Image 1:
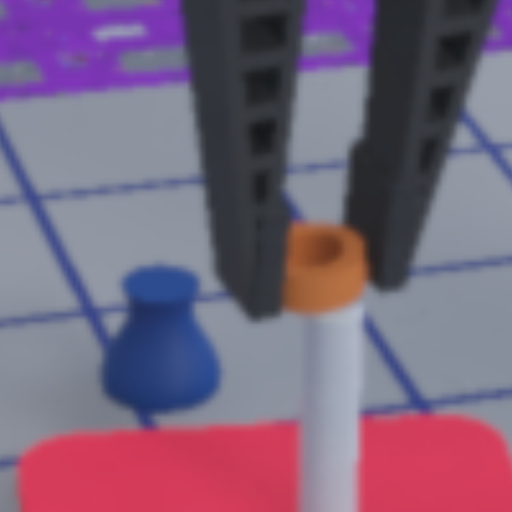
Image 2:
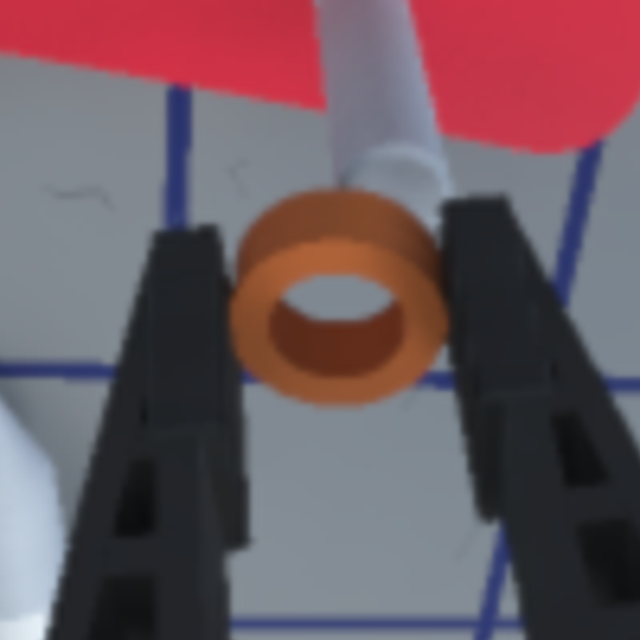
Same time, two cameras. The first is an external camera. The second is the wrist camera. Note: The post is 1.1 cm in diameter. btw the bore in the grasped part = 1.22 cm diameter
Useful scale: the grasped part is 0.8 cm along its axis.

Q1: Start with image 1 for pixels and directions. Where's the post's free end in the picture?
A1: x=333, y=303
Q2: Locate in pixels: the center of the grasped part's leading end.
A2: x=312, y=286
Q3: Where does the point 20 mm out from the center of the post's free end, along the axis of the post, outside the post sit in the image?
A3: x=335, y=207
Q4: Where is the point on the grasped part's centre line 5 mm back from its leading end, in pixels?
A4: x=311, y=263
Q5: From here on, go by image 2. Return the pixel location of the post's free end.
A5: x=394, y=198
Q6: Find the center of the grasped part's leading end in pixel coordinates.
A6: x=338, y=271
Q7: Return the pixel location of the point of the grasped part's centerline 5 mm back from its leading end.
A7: x=337, y=305
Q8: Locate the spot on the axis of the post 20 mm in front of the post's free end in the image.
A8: x=417, y=327
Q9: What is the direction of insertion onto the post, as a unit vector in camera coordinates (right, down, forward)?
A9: [-0.12, -0.61, 0.78]
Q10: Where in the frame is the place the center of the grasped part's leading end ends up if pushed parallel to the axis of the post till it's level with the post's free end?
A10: x=334, y=231
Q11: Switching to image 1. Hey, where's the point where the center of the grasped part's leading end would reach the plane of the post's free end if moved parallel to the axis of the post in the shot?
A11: x=311, y=317
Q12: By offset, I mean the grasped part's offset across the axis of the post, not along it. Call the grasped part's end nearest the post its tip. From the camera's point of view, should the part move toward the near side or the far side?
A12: Toward the far side.
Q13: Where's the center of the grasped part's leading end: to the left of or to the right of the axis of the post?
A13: Left
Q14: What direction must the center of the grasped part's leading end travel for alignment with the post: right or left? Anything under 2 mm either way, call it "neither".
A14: Right
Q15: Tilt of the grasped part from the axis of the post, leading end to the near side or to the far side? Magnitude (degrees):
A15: 4 degrees to the far side
